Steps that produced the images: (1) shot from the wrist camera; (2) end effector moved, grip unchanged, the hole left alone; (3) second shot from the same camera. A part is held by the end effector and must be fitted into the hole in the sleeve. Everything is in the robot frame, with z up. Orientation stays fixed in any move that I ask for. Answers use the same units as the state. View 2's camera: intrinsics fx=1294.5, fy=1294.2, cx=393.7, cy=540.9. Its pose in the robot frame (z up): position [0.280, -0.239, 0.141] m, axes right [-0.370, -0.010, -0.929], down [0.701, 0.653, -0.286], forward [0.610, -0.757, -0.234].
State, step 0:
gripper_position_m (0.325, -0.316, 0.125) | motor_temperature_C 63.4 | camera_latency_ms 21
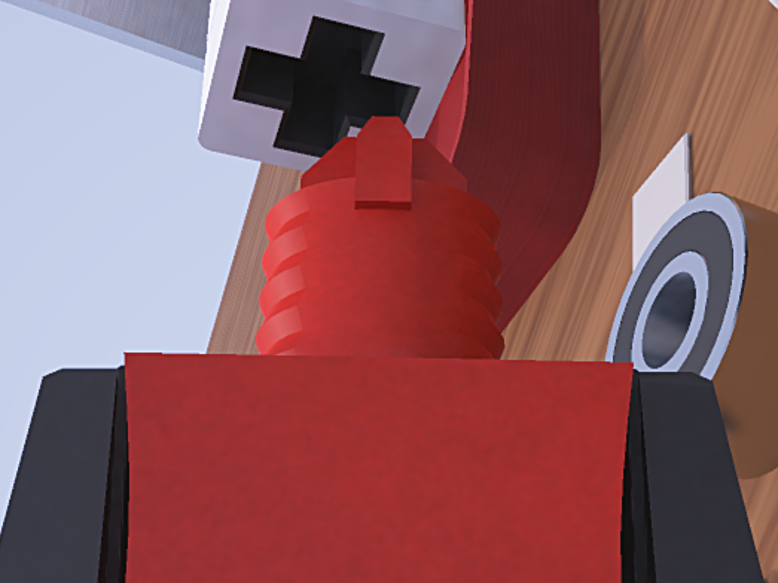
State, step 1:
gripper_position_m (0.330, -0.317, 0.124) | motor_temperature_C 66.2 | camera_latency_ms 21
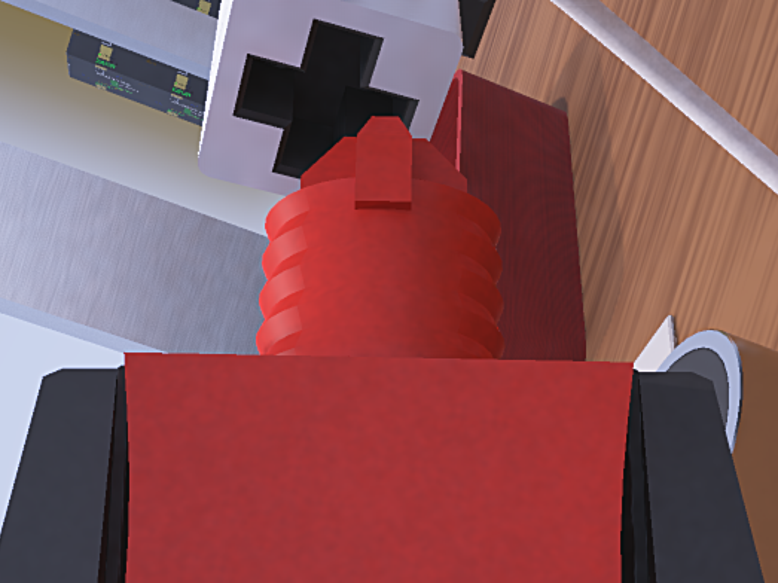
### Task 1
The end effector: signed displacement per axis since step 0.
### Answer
(0.005, -0.001, -0.001)
